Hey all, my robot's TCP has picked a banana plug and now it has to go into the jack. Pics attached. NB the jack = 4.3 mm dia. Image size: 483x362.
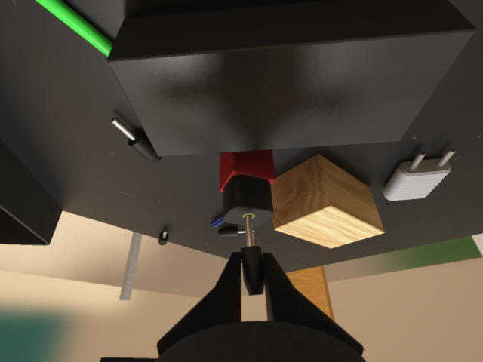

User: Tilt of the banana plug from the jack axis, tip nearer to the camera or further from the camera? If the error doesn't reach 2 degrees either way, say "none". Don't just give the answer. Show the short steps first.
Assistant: If it were straight, the banana plug would be seen about 65° from end-on
It's seen about 72° from end-on
Its back end leans 72 - 65 = 7° further from the camera, so its tip points nearer to the camera
Answer: nearer
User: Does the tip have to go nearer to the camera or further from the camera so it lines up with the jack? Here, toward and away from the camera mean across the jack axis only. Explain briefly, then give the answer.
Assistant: Tip at [247, 216], jack at [248, 216]
Gap along the axis ≈ 3.3 mm
Pushed straight in, it lands at [247, 210]
Its miss has a component of 5.4 px nearer to the camera
Scale that way ≈ 0.73 px/mm
Offset = 5.4 / 0.73 = 7.4 mm
Answer: further
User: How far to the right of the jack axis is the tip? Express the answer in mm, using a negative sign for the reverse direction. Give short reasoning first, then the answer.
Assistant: Tip at [247, 216], jack at [248, 216]
Gap along the axis ≈ 3.3 mm
Pushed straight in, it lands at [247, 210]
Its miss has a component of 1.3 px to the left
Scale that way ≈ 1.71 px/mm
Offset = 1.3 / 1.71 = 0.8 mm
Answer: -0.8
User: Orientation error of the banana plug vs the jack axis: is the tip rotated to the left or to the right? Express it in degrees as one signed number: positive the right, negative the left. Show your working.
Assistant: Tip at [247, 216]
30 mm back along its center line: [253, 271]
If it were straight, that would be at [250, 270]
The difference has a component of 3.2 px to the right
At about 1.97 px/mm, that's 3.2 / 1.97 = 1.6 mm
Its back end leans asin(1.6 / 30) = 3° that way, so its tip points to the left
Answer: -3
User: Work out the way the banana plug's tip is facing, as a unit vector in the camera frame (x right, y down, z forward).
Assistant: [-0.08, -0.89, 0.45]
